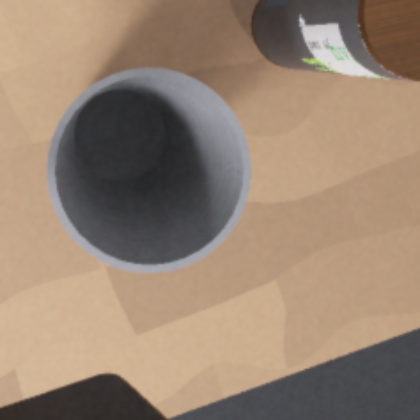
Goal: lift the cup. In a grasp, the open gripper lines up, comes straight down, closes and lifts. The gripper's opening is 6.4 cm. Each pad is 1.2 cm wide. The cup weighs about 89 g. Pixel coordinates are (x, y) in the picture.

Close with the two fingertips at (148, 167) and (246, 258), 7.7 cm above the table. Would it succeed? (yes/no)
yes
